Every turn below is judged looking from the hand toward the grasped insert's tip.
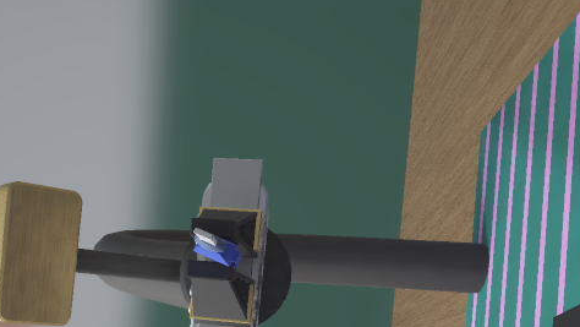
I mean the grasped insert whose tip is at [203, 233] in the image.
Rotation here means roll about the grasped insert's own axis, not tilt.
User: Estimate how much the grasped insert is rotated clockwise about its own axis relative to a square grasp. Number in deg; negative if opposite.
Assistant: -19
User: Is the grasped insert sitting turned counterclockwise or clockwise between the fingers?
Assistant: counterclockwise
